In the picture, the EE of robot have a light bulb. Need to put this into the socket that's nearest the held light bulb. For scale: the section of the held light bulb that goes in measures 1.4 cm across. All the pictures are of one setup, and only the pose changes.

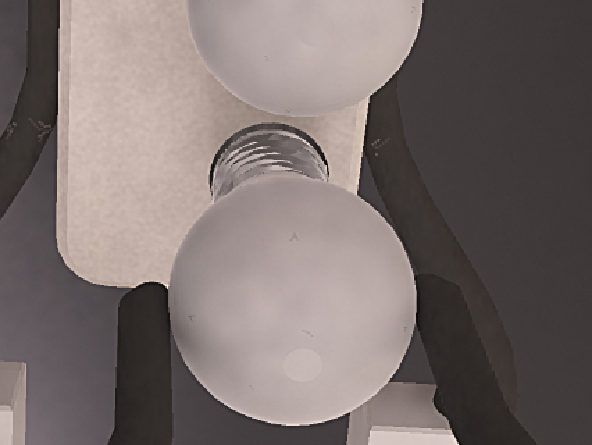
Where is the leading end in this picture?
(269, 180)

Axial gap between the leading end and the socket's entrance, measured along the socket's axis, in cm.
0.09 cm

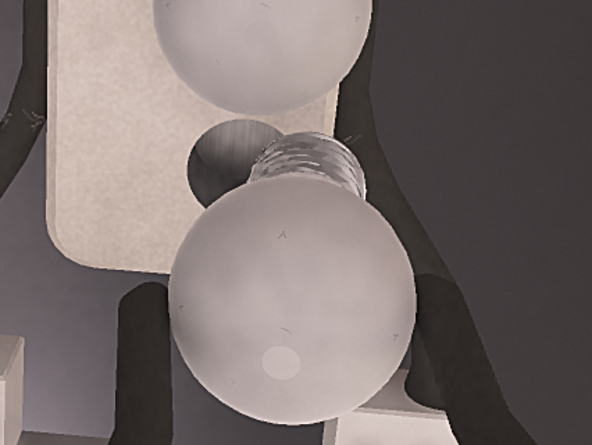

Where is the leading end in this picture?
(307, 183)

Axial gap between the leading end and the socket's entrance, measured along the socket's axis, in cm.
0.90 cm

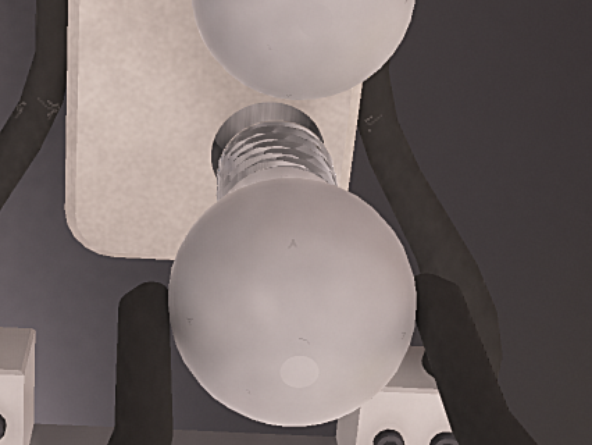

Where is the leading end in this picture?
(274, 171)

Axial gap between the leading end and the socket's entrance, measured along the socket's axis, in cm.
0.83 cm

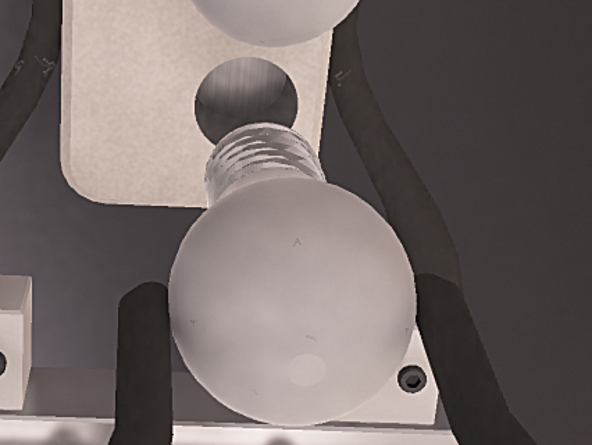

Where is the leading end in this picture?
(261, 173)

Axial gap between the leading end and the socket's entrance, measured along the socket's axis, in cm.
2.26 cm

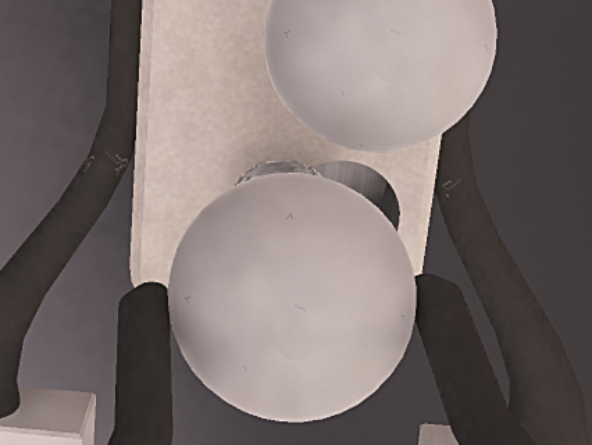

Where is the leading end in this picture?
(281, 212)

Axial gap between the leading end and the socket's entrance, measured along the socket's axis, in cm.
0.23 cm

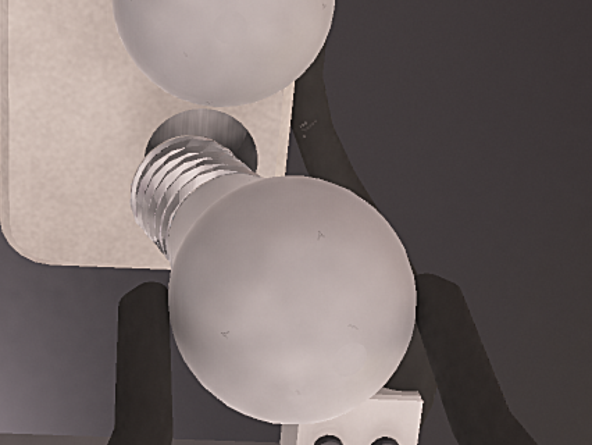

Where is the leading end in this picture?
(183, 187)

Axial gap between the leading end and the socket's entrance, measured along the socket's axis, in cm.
0.93 cm

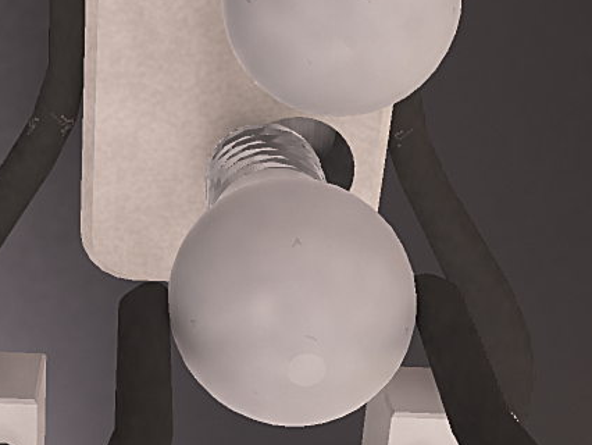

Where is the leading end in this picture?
(261, 173)

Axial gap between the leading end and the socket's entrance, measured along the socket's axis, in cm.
0.12 cm

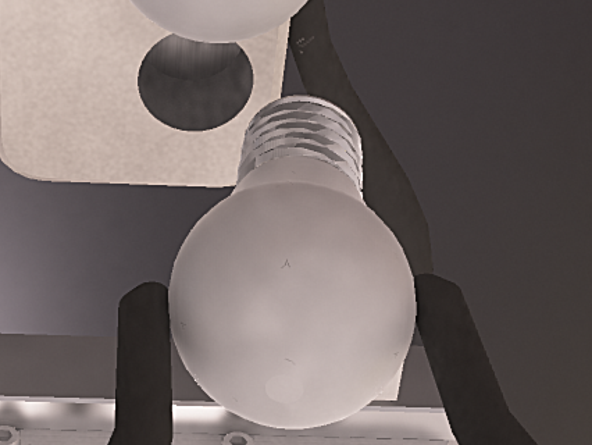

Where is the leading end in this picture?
(301, 143)

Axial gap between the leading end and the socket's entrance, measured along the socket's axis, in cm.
1.08 cm
